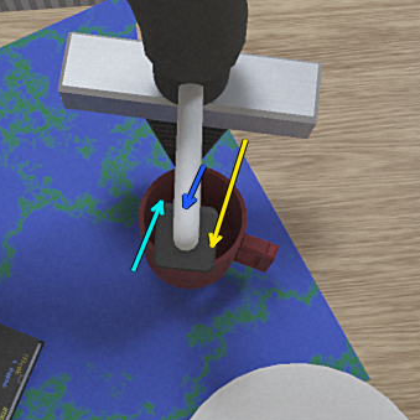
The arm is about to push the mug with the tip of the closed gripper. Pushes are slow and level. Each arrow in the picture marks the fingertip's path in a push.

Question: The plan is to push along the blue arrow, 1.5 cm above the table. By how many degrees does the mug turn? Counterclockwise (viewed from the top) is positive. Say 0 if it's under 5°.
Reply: 11

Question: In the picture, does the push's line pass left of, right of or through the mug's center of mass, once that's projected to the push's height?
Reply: Left of it

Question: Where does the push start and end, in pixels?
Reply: From (203, 166) to (185, 206)
